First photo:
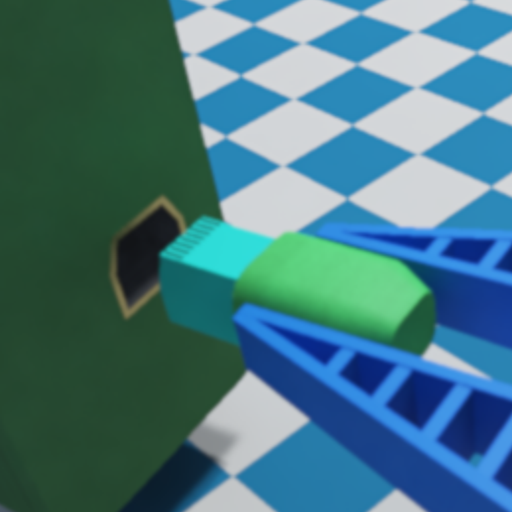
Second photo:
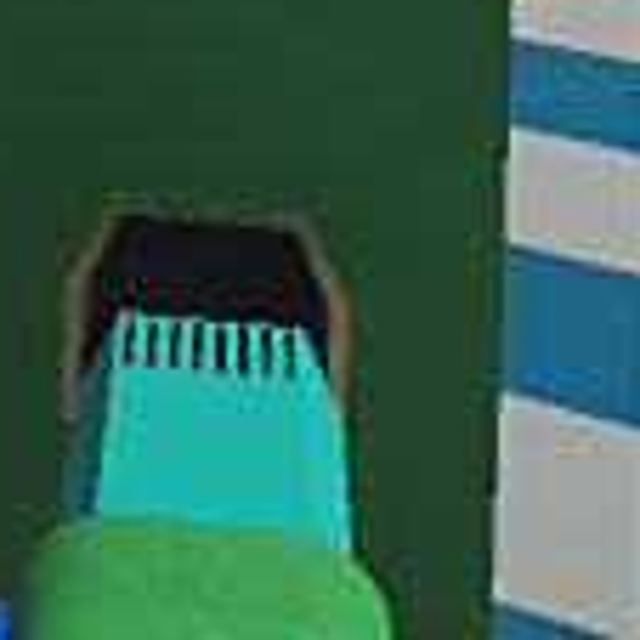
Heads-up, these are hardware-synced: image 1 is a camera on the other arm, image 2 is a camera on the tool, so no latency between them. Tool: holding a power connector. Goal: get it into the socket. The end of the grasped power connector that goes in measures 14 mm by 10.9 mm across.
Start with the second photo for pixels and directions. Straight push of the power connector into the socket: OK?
Yes. It's lined up and straight, so push it straight in.
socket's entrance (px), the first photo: (149,253)
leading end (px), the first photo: (189,264)
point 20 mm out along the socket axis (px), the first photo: (253,286)
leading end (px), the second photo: (207,418)
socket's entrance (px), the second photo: (205,318)
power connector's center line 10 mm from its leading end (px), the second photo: (202,577)
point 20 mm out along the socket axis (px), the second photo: (195,617)
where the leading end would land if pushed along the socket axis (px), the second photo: (210,319)
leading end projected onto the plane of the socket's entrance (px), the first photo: (150,252)
